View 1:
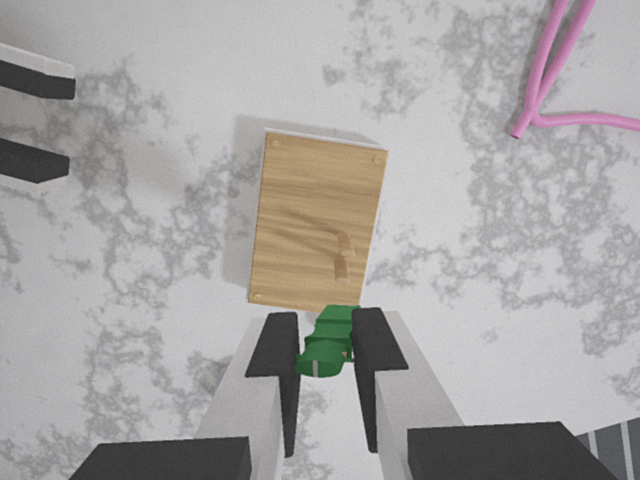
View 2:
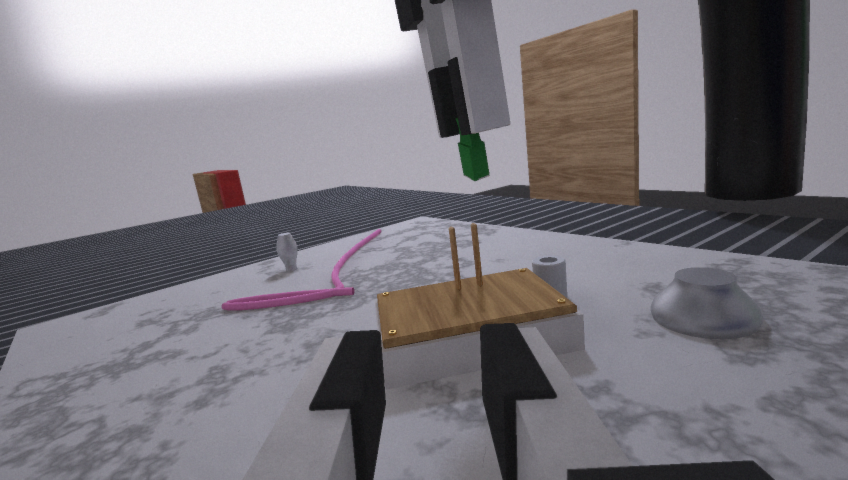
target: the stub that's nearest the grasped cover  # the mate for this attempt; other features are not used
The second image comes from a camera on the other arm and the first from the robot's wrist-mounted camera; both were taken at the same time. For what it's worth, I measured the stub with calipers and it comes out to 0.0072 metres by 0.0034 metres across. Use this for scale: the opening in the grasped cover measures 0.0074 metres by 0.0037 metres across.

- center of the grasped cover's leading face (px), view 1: (344, 316)
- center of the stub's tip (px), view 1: (342, 281)
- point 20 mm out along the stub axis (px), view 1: (345, 298)
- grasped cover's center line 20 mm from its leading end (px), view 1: (335, 333)
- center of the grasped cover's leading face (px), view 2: (476, 175)
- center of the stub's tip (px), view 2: (473, 223)
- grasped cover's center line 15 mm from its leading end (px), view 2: (472, 150)
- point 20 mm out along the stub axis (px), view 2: (470, 189)
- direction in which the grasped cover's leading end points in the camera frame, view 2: [0.22, 0.86, 0.47]
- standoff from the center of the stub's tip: 2.73 cm
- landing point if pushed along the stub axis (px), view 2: (481, 222)
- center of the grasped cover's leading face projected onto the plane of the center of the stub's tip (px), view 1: (341, 290)

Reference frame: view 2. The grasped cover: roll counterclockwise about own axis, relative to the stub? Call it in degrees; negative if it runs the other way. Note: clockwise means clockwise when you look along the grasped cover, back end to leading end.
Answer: 12

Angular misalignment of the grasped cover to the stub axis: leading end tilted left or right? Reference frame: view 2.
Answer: right

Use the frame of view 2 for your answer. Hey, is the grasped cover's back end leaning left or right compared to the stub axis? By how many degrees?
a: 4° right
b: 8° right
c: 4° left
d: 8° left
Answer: c

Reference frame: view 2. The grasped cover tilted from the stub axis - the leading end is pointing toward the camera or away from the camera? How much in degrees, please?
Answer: 15° away

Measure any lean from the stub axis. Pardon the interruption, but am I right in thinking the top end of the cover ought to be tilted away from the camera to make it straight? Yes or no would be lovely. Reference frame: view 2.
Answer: Yes

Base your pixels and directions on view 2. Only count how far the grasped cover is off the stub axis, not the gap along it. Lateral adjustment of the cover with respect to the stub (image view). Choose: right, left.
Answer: Left

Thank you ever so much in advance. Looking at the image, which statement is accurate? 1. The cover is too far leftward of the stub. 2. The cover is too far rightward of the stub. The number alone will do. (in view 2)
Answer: 2

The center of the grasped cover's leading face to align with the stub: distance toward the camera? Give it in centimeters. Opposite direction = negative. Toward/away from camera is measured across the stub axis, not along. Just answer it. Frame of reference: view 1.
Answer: 0.44
